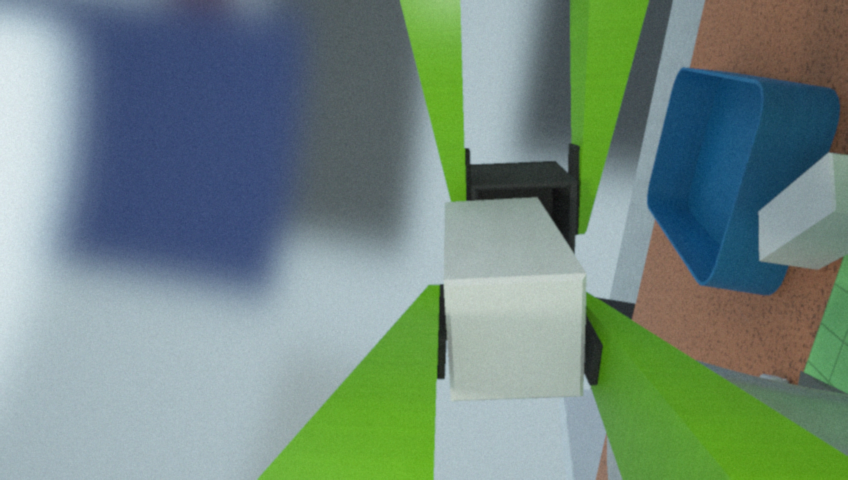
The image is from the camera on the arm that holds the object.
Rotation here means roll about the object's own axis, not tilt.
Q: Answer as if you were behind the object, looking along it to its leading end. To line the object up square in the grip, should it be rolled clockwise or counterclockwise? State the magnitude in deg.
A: 5° clockwise
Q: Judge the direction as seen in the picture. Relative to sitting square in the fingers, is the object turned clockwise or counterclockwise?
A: Counterclockwise
